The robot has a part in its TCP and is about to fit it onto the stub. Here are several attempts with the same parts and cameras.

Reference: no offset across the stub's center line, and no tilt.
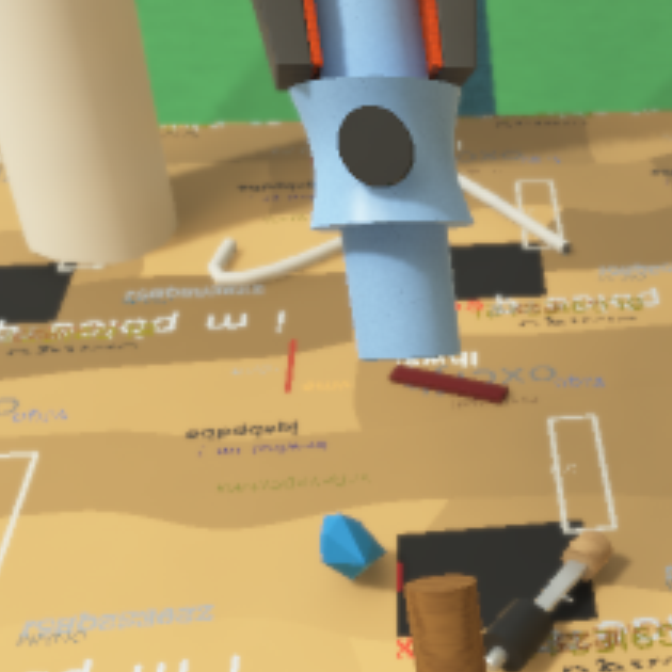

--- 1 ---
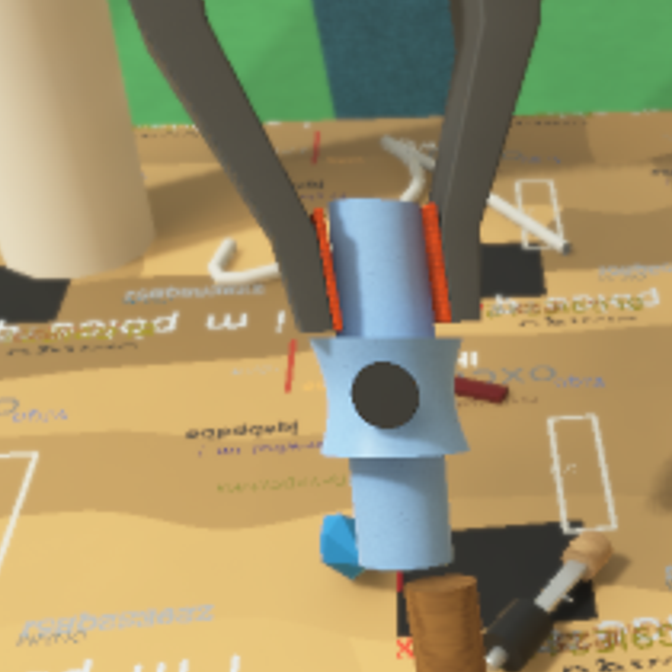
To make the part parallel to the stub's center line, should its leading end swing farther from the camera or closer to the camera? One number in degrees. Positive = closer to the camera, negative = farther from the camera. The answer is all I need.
-2
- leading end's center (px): (406, 562)
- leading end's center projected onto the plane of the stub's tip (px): (408, 576)

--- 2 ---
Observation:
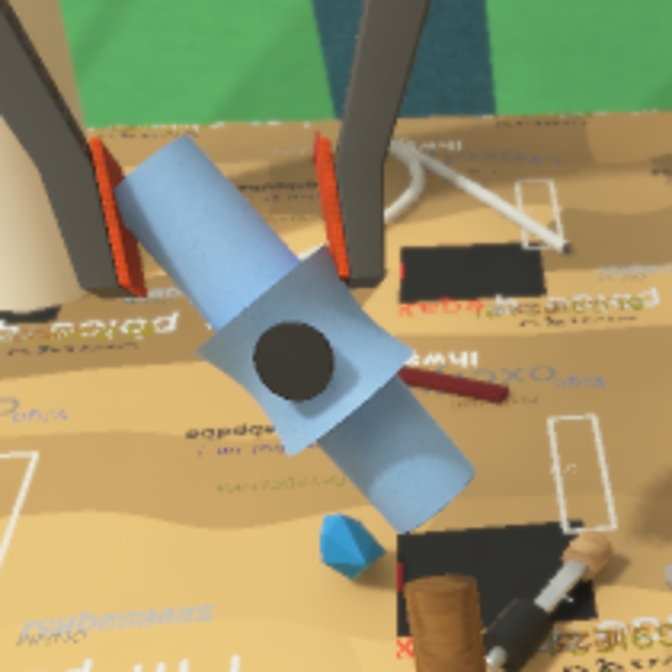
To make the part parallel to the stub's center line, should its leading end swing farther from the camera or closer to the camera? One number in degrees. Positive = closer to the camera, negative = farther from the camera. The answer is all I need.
4
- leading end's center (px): (437, 501)
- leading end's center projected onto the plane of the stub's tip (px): (449, 597)
